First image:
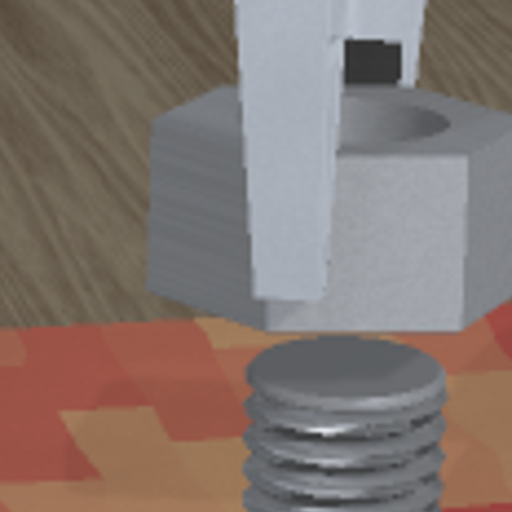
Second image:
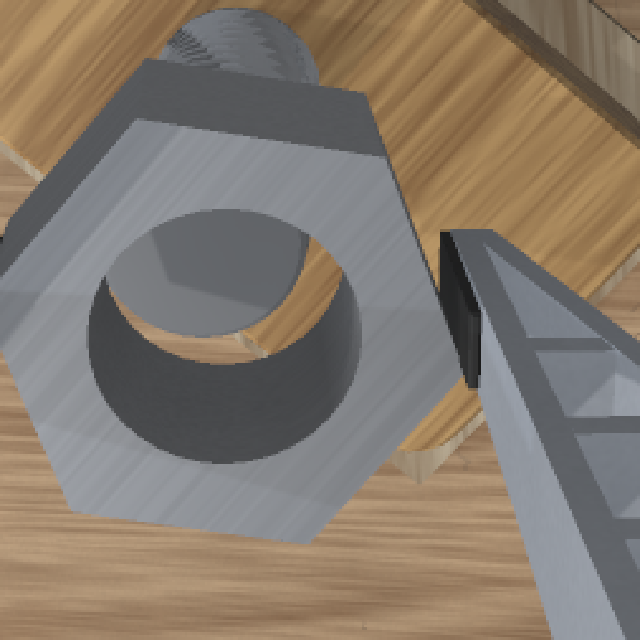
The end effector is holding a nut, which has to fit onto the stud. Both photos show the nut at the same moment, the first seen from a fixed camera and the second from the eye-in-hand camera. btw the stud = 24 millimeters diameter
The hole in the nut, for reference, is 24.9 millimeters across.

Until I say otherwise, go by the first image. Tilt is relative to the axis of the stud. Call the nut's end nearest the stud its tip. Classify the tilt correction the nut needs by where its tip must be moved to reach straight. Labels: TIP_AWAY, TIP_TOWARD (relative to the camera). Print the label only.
TIP_AWAY

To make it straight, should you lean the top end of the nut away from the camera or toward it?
toward

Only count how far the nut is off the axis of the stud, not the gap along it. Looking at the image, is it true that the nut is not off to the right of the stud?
Yes

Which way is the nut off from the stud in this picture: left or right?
left

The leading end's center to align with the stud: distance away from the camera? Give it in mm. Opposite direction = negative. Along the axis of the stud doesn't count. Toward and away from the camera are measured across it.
-4
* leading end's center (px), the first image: (336, 291)
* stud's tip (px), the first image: (346, 366)
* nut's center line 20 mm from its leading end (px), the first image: (342, 122)
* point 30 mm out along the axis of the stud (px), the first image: (354, 118)
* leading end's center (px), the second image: (223, 252)
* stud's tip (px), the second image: (199, 241)
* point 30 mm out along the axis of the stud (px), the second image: (169, 368)
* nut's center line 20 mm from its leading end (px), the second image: (224, 336)
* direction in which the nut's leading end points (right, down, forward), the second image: [-0.03, -0.21, 0.98]
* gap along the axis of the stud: 8 mm
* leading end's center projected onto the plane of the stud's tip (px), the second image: (229, 223)
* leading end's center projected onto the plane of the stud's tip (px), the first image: (334, 356)

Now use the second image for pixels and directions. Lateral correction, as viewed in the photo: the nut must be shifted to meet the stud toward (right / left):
Left

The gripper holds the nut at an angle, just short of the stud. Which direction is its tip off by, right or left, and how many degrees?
Left, 4 degrees

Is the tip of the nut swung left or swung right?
It's swung left.
